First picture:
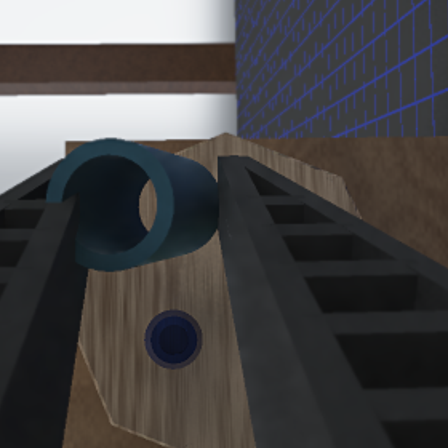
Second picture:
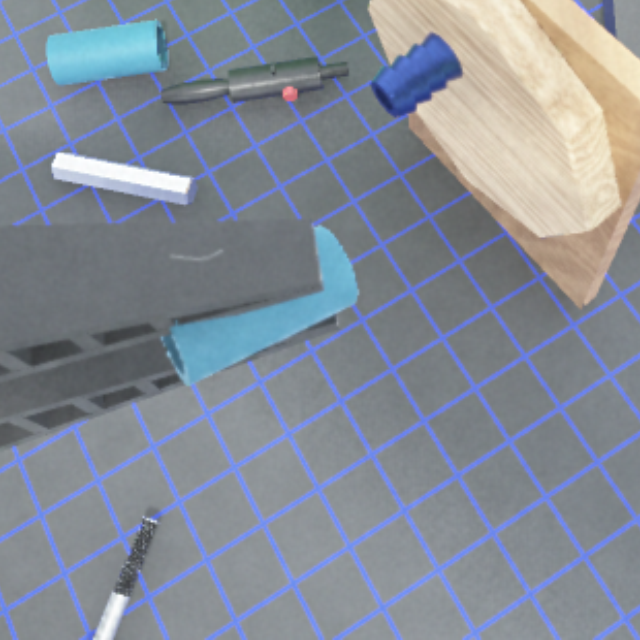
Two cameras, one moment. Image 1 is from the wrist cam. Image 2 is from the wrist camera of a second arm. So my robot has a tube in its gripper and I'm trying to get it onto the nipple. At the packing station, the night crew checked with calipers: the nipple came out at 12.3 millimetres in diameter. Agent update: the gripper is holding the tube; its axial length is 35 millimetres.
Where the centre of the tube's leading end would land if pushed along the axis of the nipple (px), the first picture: (171, 226)
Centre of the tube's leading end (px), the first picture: (174, 205)
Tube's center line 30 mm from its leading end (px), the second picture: (197, 330)
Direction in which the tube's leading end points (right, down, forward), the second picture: [0.84, -0.36, 0.41]
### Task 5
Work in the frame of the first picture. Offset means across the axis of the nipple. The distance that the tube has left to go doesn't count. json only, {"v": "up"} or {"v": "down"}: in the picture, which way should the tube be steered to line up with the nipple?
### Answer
{"v": "down"}
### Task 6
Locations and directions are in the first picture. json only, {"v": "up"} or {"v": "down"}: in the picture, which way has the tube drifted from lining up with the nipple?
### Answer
{"v": "up"}
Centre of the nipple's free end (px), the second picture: (384, 99)
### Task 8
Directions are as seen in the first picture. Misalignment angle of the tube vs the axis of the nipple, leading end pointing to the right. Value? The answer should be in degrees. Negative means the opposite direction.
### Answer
14.7
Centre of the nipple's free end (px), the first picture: (174, 339)
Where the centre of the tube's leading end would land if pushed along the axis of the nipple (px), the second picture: (454, 173)
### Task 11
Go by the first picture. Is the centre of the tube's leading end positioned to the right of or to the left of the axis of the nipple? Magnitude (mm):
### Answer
Left, 1 mm
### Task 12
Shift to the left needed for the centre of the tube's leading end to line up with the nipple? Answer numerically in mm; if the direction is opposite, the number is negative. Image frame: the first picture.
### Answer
-1
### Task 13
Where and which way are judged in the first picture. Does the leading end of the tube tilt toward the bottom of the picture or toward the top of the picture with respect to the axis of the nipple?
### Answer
Up
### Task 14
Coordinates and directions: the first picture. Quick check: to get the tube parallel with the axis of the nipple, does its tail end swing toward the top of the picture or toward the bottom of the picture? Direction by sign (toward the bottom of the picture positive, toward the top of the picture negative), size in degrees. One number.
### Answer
-7.5
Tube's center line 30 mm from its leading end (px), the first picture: (121, 204)
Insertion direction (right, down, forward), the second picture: [0.78, -0.58, 0.24]
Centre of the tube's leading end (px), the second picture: (336, 264)
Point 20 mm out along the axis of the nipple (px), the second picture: (310, 153)
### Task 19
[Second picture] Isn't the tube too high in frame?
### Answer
No
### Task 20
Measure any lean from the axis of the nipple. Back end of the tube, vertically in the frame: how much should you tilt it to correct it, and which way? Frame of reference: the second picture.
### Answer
12.4°, down
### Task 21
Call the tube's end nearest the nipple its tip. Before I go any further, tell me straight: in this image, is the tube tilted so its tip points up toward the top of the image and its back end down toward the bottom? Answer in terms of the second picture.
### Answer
No
